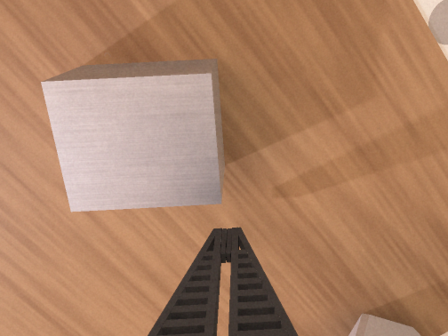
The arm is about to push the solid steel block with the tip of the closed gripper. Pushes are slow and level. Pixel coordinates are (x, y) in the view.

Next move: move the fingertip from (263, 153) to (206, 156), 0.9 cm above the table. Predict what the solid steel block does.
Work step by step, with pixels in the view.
In the view, it goes mostly left.
The center of mass is at (148, 130). Projected to the push's height, it's at (152, 124).
The push's line passes below the center of mass.
Pushing left, below the center of mass, turns it clockwise.
Answer: It slides, and turns clockwise by about 15° (seen from above).
